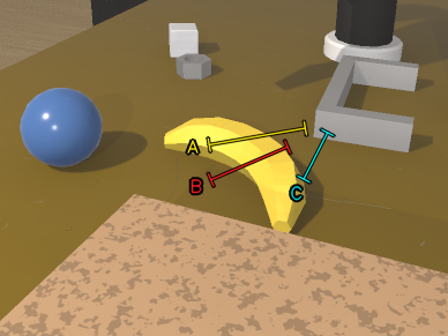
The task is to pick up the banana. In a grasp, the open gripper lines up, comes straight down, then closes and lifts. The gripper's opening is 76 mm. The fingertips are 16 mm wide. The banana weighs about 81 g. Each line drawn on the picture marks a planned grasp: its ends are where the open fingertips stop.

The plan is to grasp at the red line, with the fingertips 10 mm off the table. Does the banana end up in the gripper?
Yes
